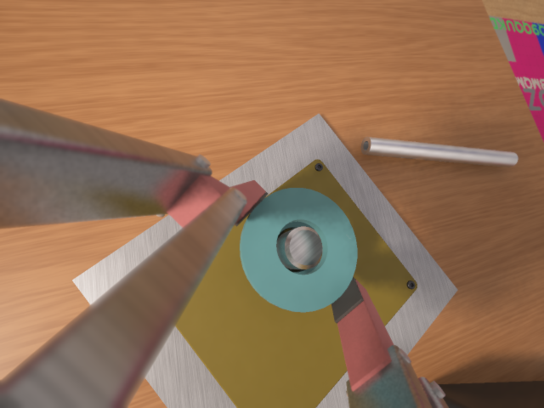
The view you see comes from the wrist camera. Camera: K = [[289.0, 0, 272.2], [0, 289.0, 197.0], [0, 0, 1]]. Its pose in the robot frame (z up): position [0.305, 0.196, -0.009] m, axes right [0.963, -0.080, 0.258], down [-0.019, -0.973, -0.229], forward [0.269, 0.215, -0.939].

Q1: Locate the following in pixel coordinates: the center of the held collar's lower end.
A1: (298, 247)
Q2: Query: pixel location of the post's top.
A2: (306, 247)
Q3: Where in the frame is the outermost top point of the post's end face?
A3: (302, 230)
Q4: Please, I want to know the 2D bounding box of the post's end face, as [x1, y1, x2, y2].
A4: [289, 229, 322, 265]
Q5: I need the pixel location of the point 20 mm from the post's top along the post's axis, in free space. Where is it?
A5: (322, 244)
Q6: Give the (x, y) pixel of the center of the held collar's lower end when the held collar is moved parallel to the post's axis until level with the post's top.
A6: (293, 248)
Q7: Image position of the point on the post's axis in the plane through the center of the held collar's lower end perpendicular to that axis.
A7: (311, 246)
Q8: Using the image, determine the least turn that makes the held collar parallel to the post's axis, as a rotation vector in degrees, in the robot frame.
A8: [1, -1, 0]
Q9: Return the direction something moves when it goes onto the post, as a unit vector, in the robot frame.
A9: [0.00, 0.00, -1.00]
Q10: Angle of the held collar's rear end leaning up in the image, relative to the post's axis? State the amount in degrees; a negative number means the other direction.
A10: 1
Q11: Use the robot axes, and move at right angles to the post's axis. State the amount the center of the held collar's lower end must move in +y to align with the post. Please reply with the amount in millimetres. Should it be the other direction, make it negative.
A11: 0.2
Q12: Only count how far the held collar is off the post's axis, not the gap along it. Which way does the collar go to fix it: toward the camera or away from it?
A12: Away from the camera, 7.0 mm.
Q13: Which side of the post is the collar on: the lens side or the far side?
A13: the lens side
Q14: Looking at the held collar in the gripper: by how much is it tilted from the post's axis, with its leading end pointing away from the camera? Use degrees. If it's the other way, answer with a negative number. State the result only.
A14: -1
